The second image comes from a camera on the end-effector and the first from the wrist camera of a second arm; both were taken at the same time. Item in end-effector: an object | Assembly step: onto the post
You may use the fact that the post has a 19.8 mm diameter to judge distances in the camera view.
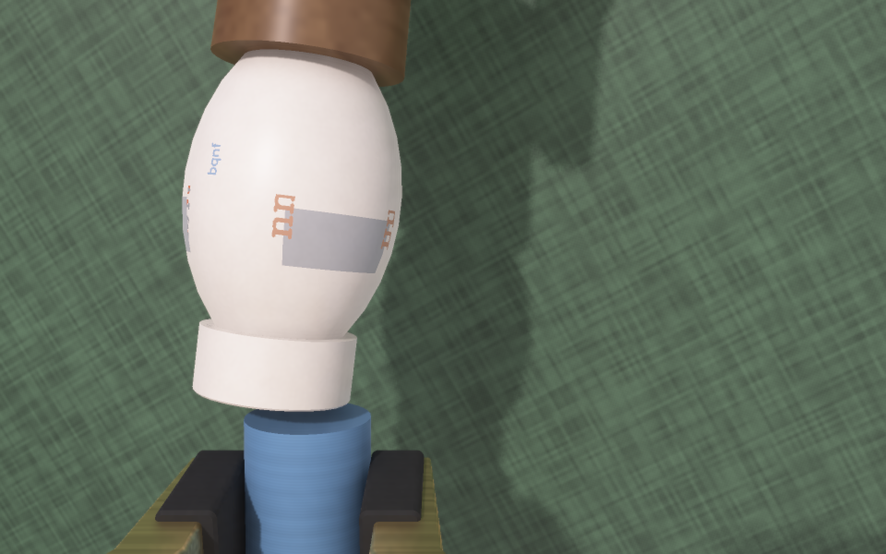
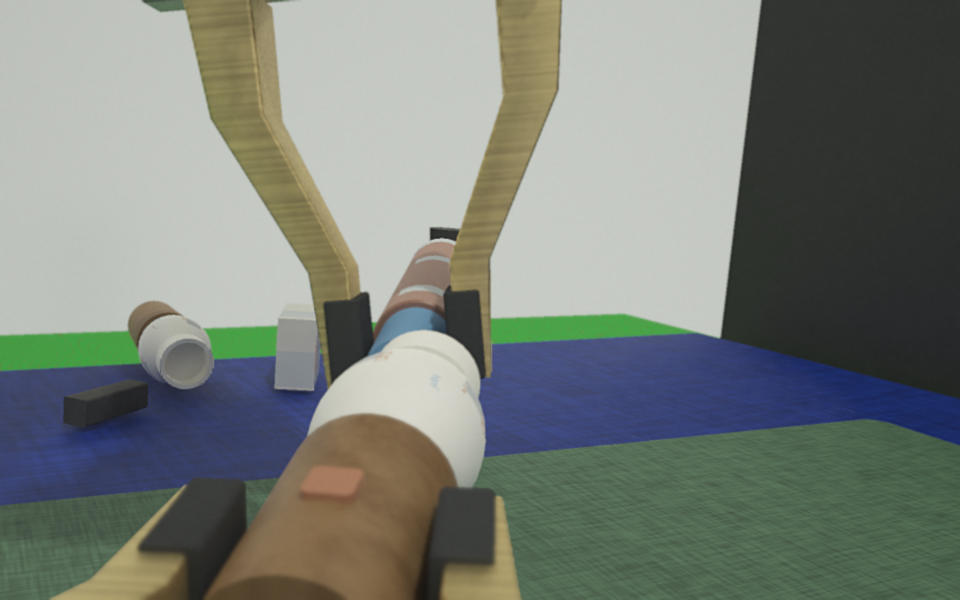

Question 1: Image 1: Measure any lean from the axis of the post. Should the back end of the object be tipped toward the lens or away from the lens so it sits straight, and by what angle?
Toward the lens, 3°

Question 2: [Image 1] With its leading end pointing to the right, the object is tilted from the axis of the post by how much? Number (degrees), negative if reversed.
-7

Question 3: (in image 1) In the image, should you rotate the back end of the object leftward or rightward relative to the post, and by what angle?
Leftward, 7°

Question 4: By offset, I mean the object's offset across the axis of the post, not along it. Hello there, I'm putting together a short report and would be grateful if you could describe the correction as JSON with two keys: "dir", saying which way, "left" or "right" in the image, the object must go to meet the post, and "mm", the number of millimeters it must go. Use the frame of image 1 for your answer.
{"dir": "right", "mm": 5.5}

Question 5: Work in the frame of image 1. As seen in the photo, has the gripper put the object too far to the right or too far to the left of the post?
It has put it too far to the left.
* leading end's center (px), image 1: [272, 394]
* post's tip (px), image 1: [308, 416]
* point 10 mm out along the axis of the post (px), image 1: [307, 354]
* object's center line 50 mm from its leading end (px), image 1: [308, 75]
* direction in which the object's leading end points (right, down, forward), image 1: [-0.12, 0.99, 0.04]
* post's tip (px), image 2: [403, 380]
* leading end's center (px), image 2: [426, 381]
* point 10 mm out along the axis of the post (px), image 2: [399, 393]
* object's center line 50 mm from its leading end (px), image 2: [375, 489]
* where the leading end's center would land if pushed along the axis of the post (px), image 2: [427, 376]
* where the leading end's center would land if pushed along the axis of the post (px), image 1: [272, 416]

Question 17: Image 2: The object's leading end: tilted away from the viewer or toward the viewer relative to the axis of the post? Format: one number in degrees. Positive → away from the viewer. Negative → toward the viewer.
-6

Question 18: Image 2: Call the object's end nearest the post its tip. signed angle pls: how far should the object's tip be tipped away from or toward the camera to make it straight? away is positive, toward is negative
+6°
